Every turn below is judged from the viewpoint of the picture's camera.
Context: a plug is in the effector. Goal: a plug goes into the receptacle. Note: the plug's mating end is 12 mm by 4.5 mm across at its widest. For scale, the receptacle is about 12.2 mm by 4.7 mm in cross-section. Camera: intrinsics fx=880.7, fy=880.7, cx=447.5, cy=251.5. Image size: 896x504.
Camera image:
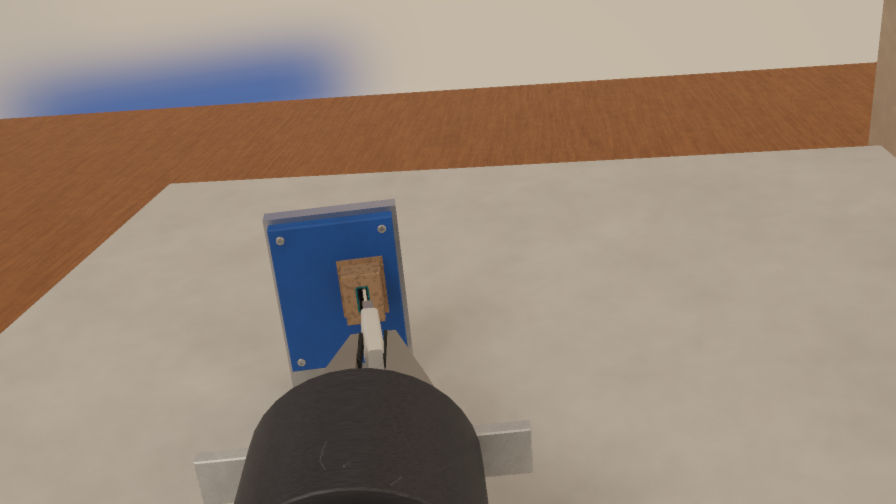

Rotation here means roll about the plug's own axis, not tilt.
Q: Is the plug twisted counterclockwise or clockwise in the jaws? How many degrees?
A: Clockwise, 6°
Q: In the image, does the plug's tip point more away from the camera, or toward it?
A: Away
